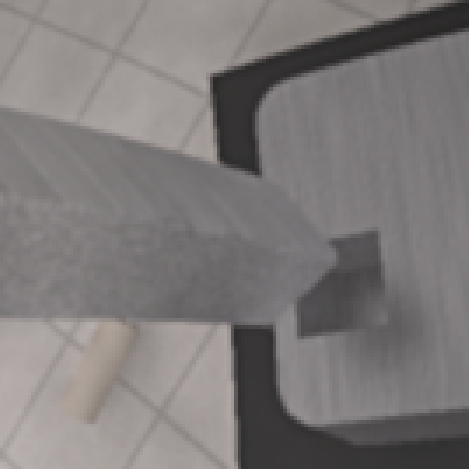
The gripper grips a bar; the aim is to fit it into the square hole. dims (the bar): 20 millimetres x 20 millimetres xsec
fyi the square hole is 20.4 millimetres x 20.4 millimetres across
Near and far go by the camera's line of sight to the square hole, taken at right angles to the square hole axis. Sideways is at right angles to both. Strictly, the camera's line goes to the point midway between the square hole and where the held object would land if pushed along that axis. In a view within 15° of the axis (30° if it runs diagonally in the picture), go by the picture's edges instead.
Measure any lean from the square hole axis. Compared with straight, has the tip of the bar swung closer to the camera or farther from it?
farther
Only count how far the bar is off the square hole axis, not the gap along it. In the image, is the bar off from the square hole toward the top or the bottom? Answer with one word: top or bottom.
bottom
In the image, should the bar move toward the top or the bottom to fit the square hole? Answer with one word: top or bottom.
top
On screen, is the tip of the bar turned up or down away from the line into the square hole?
up
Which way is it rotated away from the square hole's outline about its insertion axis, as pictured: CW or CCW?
CCW
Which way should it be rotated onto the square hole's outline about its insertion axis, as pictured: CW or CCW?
CW
